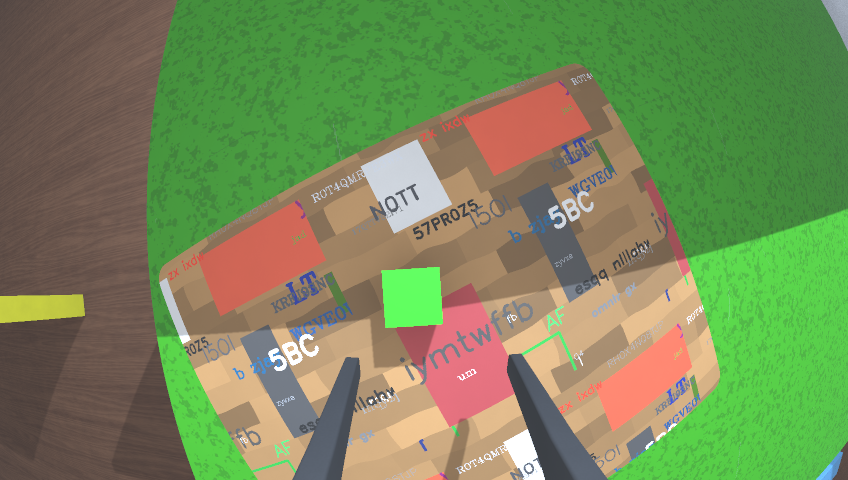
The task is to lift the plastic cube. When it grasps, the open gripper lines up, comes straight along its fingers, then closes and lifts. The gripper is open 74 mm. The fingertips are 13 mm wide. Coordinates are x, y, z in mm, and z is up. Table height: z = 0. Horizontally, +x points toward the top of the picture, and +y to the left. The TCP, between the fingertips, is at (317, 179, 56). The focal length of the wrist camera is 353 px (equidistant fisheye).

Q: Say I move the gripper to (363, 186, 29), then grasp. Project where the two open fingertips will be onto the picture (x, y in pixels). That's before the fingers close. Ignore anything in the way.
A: (353, 274) and (484, 273)

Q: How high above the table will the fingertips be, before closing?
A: 29 mm

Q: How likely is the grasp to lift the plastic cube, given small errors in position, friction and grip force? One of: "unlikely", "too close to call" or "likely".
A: likely

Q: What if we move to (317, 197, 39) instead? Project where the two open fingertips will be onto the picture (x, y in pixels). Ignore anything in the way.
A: (331, 356) and (467, 357)

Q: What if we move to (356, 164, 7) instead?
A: (393, 284) and (509, 282)

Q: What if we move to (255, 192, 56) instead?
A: (339, 470) and (476, 469)

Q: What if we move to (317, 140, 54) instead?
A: (438, 365) and (575, 355)

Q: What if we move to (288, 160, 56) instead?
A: (397, 420) and (538, 412)

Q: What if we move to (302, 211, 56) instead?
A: (299, 390) and (443, 394)
